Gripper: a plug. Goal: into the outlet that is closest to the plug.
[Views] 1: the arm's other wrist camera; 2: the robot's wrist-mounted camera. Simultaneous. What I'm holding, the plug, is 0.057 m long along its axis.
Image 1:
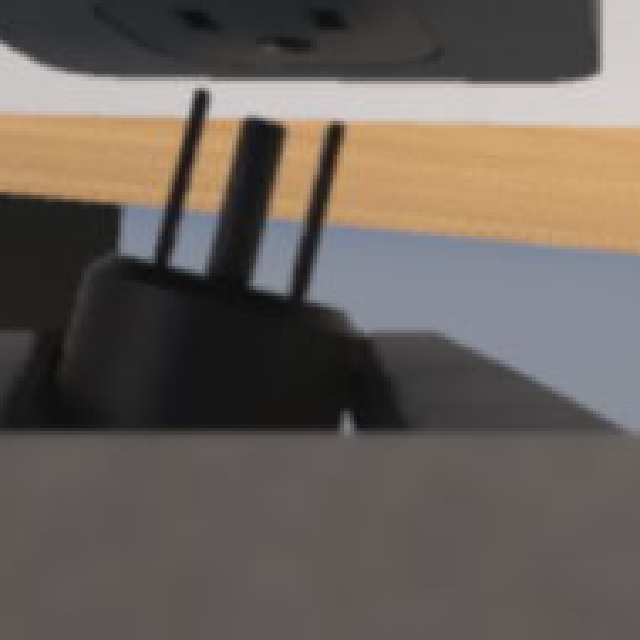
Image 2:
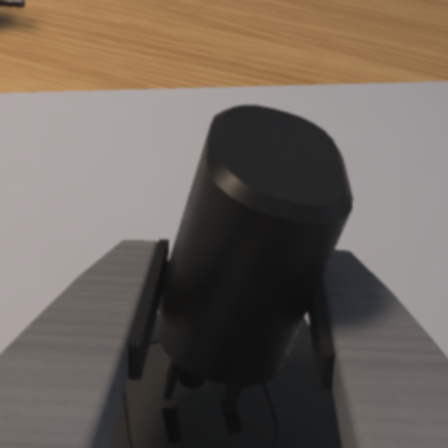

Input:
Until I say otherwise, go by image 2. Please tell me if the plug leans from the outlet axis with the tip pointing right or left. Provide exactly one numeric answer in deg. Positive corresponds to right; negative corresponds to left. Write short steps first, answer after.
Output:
Tip at x=200, y=374
50 mm back along its center line: x=270, y=182
If it were straight, that would be at x=221, y=181
The difference has a component of 49.6 px right
At about 5.66 px/mm, that's 49.6 / 5.66 = 8.8 mm
Its back end leans asin(8.8 / 50) = 10° that way, so its tip points left
Answer: -10

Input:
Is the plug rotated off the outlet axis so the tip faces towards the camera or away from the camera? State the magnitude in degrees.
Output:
Towards, 3 deg

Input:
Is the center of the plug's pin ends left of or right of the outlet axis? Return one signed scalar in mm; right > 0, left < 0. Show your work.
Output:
Tip at x=200, y=374, outlet at x=197, y=398
Gap along the axis ≈ 8.2 mm
Pushed straight in, it lands at x=197, y=399
Its miss has a component of 0.1 px left
Scale that way ≈ 4.6 px/mm
Offset = 0.1 / 4.6 = 0.0 mm
Answer: 0.0

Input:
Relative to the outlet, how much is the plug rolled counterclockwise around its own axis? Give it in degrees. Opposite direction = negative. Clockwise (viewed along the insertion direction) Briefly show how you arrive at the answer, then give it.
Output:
Across its tip, its midline runs from x=167, y=366 to x=232, y=381
Matched to the outlet, that would run from x=167, y=374 to x=231, y=373
So it's rolled about 16° clockwise
Answer: -16
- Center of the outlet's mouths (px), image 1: x=272, y=32
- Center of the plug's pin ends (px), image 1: x=267, y=114
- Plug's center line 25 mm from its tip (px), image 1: x=205, y=373
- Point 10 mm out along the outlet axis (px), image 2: x=201, y=367
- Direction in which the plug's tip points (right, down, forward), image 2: [-0.27, 0.86, 0.43]
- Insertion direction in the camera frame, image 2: [-0.10, 0.87, 0.48]
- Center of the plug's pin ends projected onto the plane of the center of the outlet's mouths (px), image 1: x=272, y=31

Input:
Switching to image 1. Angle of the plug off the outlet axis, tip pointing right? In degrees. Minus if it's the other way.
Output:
10

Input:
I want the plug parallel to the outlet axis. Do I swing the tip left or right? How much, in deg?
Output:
Left, 10 deg
